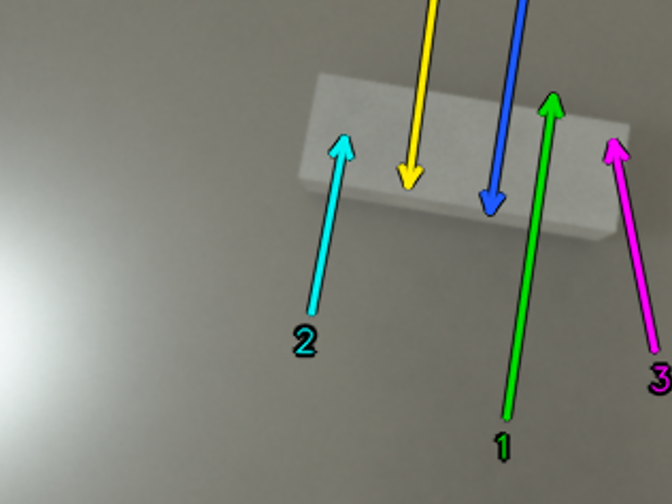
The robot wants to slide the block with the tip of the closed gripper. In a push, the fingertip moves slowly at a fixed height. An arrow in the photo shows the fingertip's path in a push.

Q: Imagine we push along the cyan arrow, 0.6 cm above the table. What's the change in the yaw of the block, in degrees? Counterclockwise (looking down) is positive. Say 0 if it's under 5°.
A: -36
